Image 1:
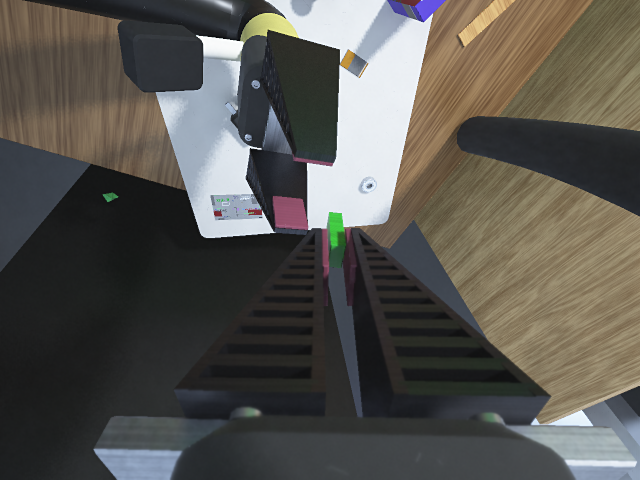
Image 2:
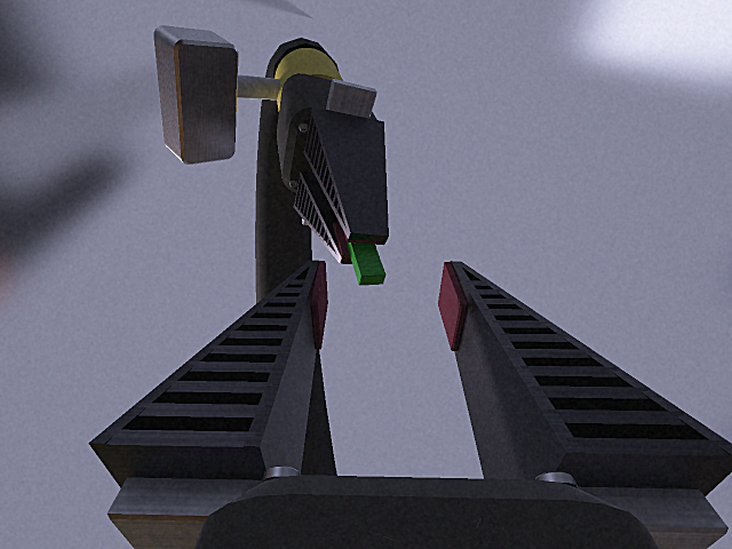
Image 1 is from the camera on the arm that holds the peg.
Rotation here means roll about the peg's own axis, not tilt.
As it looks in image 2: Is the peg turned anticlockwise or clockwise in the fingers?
Anticlockwise
